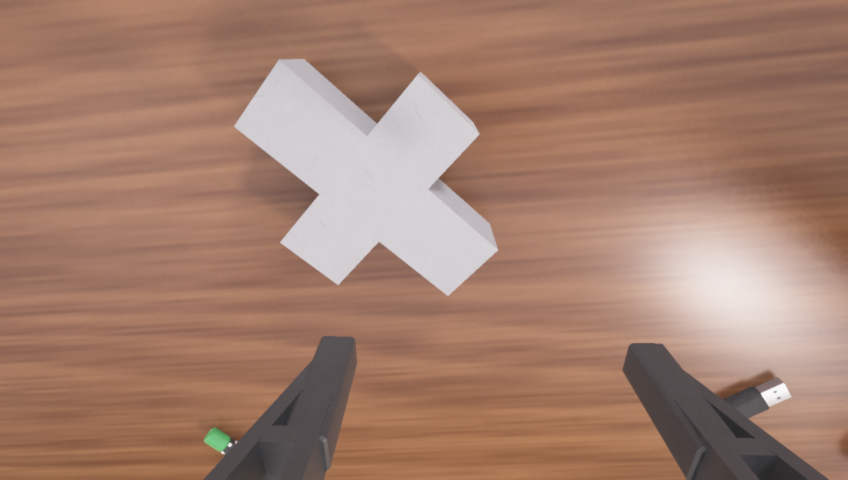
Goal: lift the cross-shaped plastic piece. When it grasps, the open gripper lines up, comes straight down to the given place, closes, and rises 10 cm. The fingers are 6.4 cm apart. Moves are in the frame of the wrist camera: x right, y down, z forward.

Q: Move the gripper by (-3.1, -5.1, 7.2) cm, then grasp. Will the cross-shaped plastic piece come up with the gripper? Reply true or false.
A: true

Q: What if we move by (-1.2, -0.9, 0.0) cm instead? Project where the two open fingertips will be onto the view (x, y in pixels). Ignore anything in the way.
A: (307, 312) and (575, 318)

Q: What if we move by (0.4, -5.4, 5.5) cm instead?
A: (390, 167) and (561, 169)
